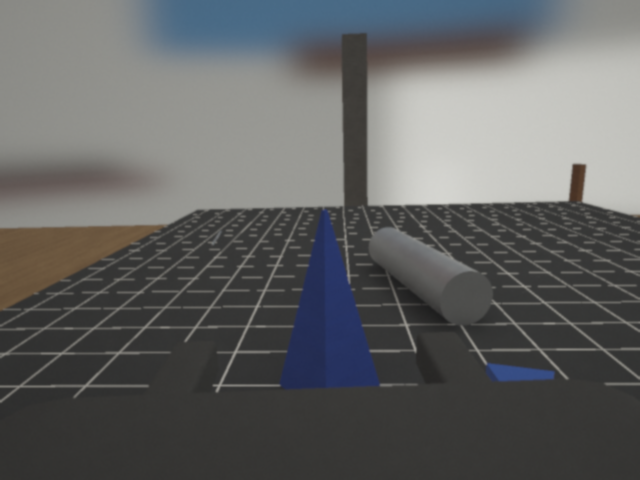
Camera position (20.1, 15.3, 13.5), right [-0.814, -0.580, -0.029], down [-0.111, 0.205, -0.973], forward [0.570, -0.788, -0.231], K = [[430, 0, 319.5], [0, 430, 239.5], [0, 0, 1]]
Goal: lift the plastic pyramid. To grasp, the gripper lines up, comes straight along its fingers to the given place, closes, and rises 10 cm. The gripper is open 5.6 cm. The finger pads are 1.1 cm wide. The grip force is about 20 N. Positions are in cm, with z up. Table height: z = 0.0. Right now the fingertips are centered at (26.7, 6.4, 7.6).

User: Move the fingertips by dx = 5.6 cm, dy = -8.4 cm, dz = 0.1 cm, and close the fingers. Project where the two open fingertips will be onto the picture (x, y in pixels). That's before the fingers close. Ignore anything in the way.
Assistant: (269, 257) and (379, 253)

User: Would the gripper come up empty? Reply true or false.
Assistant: true

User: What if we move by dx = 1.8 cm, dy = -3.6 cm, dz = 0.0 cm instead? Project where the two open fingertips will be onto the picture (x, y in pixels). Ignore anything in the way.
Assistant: (260, 303) and (410, 298)

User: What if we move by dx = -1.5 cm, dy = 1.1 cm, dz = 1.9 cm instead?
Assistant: (218, 318) and (459, 309)

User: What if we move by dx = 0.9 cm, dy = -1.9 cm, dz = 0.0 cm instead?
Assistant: (242, 326) and (412, 319)

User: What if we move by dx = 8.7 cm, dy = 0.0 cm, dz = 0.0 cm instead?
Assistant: (69, 298) and (210, 293)
